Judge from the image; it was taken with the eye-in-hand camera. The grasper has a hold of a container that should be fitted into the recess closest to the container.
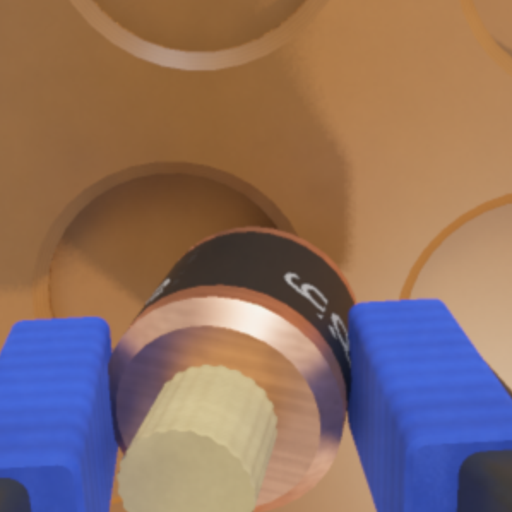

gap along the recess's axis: 4.3 mm
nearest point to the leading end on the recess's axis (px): (172,311)
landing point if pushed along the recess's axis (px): (258,304)
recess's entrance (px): (172,299)

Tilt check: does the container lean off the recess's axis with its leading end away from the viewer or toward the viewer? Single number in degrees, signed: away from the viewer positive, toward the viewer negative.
-1

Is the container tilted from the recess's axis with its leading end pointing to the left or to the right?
right

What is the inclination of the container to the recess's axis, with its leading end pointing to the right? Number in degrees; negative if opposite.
14
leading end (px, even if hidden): (260,316)
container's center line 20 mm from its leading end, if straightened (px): (275,391)

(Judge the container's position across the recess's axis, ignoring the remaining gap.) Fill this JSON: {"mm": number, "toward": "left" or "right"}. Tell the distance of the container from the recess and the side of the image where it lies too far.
{"mm": 10.6, "toward": "right"}

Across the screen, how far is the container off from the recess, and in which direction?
10.6 mm to the right
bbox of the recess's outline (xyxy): [47, 176, 298, 410]
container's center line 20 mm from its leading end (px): (226,395)

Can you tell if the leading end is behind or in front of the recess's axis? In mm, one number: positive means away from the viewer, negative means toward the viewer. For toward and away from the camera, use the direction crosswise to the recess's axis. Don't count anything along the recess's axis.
1.5

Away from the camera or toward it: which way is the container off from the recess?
away
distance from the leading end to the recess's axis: 10.7 mm
